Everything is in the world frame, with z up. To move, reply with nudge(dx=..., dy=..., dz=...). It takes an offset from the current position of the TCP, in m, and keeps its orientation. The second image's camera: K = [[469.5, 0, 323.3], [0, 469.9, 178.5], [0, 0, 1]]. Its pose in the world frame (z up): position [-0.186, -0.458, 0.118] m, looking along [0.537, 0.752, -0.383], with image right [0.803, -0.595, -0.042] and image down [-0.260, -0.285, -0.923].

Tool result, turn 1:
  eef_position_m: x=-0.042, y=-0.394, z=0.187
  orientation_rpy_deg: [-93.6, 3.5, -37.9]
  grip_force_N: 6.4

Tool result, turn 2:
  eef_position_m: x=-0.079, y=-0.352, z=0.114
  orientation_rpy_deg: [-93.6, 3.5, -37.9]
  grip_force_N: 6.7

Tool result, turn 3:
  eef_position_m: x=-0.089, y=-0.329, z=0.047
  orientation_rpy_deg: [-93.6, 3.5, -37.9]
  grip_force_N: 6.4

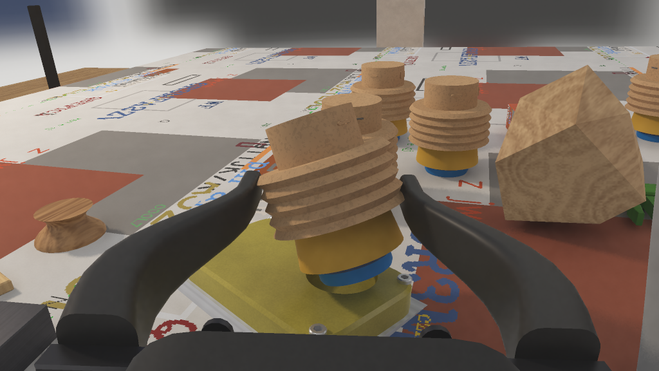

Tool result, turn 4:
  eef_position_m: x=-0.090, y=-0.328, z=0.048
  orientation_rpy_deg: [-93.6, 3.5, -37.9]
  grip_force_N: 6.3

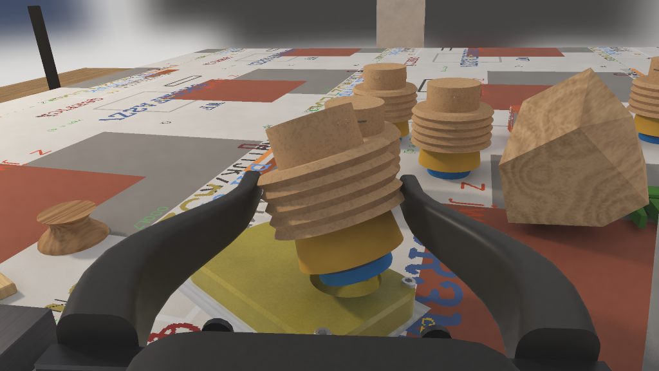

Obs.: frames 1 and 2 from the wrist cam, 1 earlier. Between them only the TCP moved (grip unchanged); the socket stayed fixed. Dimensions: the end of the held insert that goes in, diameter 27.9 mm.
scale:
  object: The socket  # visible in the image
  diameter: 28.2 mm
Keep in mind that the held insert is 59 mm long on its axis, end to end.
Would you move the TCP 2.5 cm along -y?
nudge(dx=0.000, dy=-0.025, dz=0.000)
